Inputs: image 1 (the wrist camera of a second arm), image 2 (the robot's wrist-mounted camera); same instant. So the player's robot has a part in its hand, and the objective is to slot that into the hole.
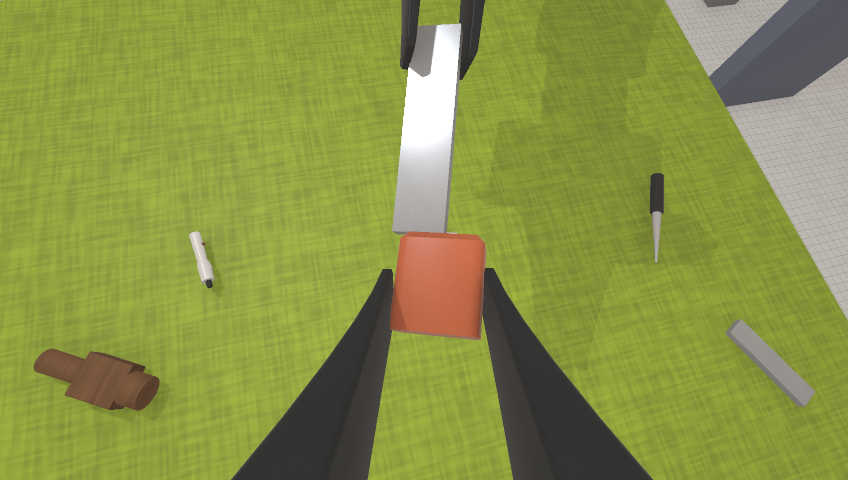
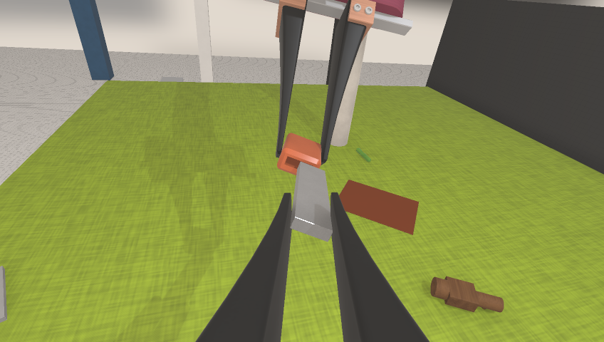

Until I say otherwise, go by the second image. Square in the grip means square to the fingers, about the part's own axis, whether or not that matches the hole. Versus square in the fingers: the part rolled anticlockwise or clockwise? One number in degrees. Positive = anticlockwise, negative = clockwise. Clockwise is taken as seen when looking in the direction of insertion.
-23
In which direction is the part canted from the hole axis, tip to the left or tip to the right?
left
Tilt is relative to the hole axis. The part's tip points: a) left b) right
a
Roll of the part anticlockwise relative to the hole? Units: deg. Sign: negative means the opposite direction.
-1
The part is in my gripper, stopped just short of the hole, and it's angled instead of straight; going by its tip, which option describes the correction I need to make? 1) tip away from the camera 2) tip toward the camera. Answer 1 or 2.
2
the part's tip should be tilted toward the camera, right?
yes
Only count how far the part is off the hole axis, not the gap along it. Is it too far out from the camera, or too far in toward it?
Too far out from the camera, 1.9 mm.
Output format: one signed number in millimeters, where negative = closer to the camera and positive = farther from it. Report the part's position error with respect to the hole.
1.9
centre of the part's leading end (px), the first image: (419, 234)
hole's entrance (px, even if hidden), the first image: (445, 237)
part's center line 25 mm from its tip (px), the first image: (426, 158)
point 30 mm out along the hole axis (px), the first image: (453, 150)
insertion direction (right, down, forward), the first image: [-0.11, 0.96, -0.27]
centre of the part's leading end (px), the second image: (311, 169)
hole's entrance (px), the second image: (298, 165)
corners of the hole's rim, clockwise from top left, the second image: (287, 156), (313, 165), (309, 173), (284, 164)
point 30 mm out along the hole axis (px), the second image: (294, 189)
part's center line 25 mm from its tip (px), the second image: (311, 185)
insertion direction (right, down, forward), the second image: [0.07, -0.45, 0.89]
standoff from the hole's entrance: 0.6 mm
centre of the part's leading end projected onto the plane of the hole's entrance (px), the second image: (311, 169)
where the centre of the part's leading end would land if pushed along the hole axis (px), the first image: (419, 236)
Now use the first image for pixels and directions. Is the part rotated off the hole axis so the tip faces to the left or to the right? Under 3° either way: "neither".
neither
